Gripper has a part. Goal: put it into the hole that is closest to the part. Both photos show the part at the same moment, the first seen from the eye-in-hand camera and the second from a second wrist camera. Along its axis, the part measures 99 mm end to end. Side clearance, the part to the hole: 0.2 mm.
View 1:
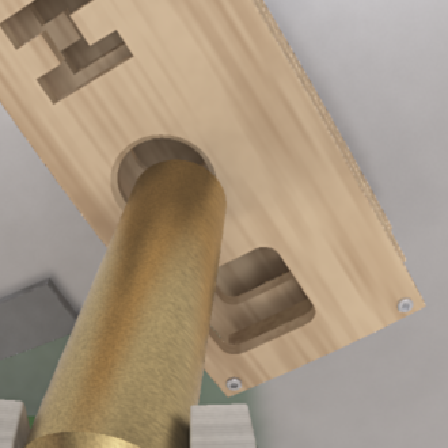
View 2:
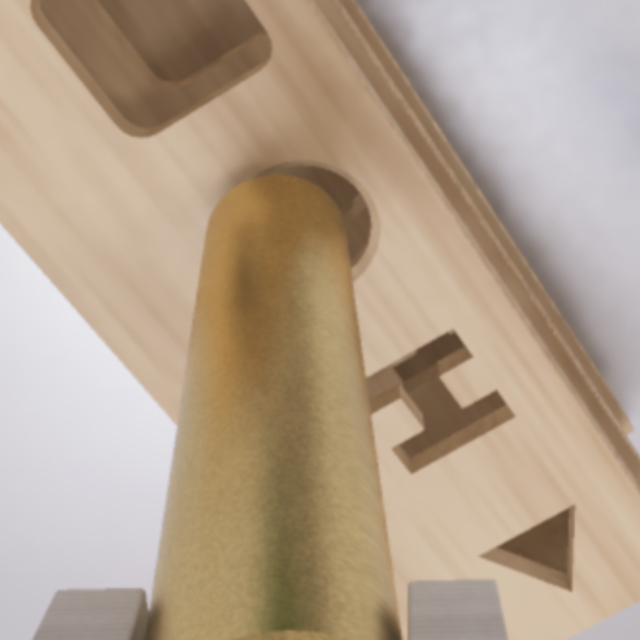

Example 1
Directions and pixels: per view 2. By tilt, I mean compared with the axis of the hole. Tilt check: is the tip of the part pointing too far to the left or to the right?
left
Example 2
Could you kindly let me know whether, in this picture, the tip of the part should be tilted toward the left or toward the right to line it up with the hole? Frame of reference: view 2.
The tip should be tilted toward the right.
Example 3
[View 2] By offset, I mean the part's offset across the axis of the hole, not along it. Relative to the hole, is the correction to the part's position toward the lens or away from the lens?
Away from the lens
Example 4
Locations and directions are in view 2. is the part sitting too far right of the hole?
no
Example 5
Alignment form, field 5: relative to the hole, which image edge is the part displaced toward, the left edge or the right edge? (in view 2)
Left edge
